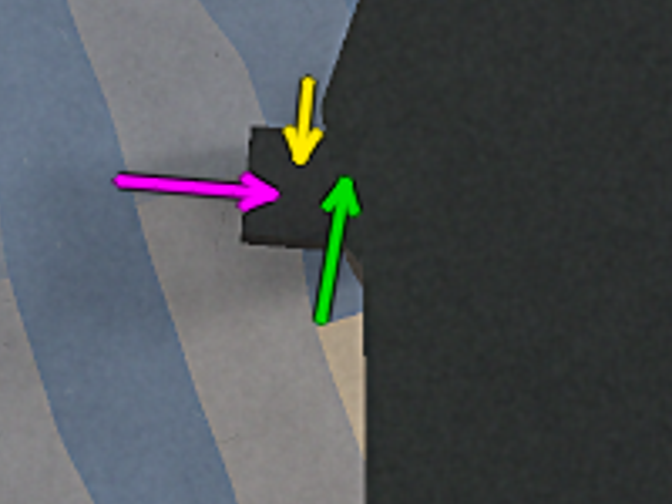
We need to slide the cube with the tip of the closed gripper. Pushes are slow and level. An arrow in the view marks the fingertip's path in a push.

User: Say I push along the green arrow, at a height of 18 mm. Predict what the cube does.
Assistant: It slides, and turns counterclockwise by about 40° (seen from above).
